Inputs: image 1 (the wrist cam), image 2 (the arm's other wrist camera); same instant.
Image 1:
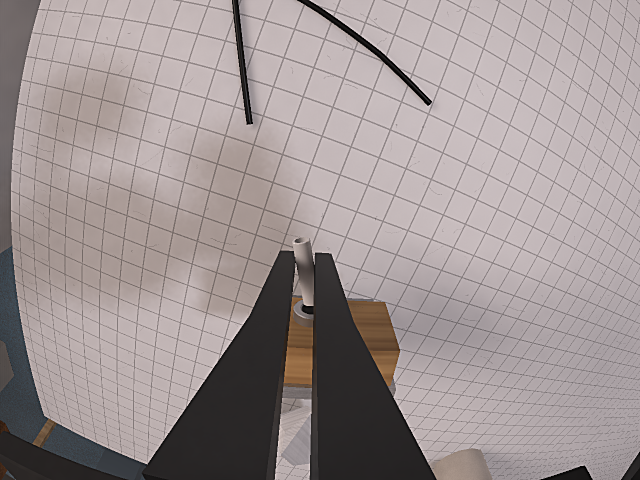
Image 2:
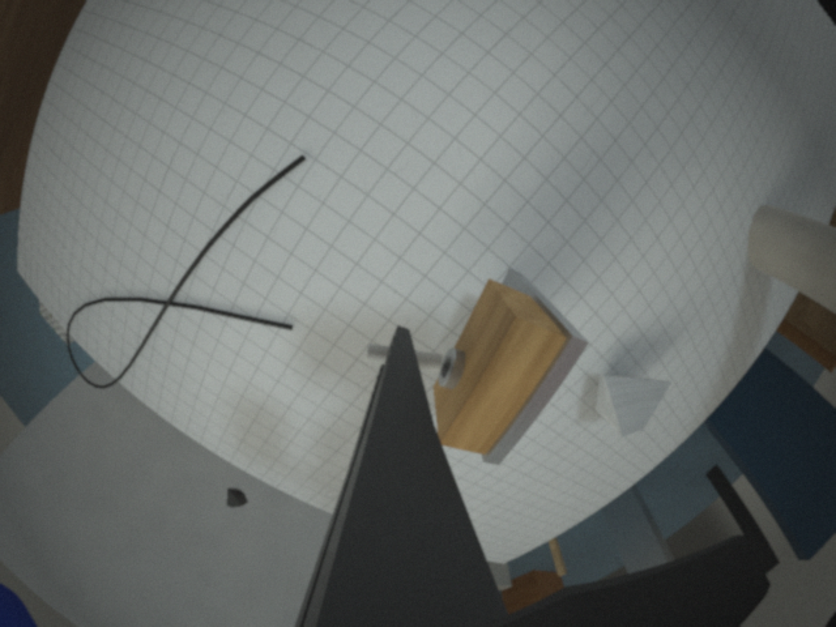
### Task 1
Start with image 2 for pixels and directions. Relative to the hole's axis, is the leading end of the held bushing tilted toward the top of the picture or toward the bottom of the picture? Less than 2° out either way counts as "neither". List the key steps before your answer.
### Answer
Leading end at [440, 363]
20 mm back along its center line: [390, 355]
If it were straight, that would be at [392, 347]
The difference has a component of 8.7 px toward the bottom of the picture
At about 2.57 px/mm, that's 8.7 / 2.57 = 3.4 mm
Its tail end leans asin(3.4 / 20) = 10° that way, so its leading end points toward the top of the picture
So: Up

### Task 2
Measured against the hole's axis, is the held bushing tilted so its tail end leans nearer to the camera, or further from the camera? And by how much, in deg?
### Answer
Further, 8°

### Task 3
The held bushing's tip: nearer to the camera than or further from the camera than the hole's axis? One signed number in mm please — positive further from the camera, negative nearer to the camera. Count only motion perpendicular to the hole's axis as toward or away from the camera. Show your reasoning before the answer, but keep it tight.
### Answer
Image 2: leading end at [440, 363], hole at [445, 366]
Image 1: leading end at [311, 301], hole at [312, 307]
Let g be the gap along the axis, d the offset away from image 2's camera, and s the offset downward in image 2
s ≈ -0.5 mm
In image 2 it looks 2.6 mm out along the axis: 0.95 g + 0.31 d = 2.6
In image 1 it looks -0.3 mm across the axis (right is positive): -0.53 d - 0.85 s = -0.3
Solving: g = 2.3 mm, d = 1.4 mm
So: 1.4
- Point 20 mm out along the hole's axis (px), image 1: [315, 267]
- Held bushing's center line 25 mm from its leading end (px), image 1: [302, 249]
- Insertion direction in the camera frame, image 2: [0.93, 0.33, 0.15]
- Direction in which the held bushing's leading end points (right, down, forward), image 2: [0.99, 0.15, 0.04]
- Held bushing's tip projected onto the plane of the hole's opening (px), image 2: [445, 365]
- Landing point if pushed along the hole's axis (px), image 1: [311, 306]
